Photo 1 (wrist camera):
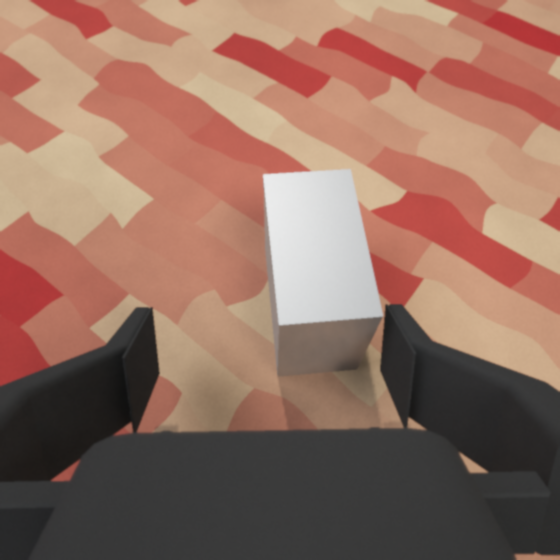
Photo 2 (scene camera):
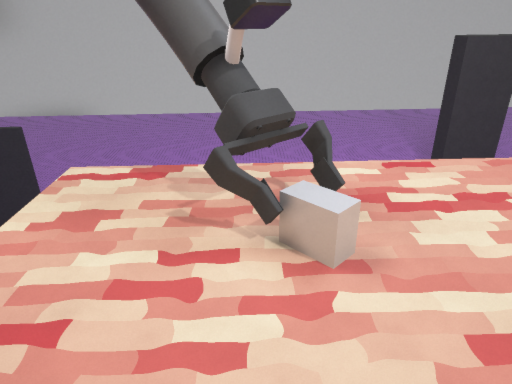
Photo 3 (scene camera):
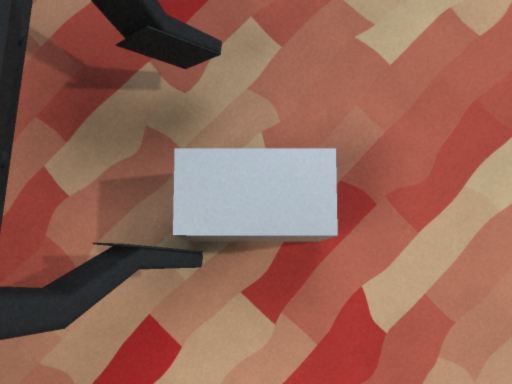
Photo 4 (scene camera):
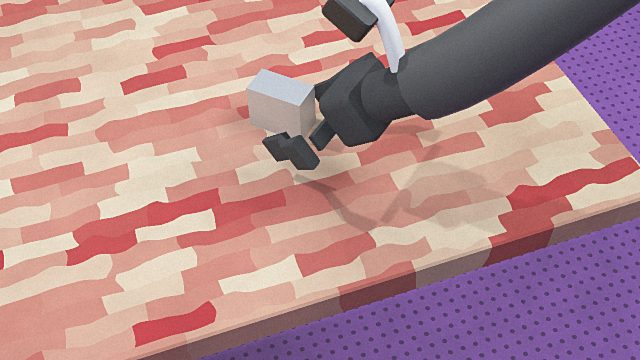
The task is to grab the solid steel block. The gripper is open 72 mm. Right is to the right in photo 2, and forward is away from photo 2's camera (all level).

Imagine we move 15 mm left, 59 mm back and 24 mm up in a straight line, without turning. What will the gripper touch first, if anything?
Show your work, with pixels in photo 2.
Path of the gripper's tip: [307, 202] to [298, 210]
Height above the table: 26 mm to 50 mm
After 48 mm, a finger hits the solid steel block at [335, 191].
Answer: The solid steel block
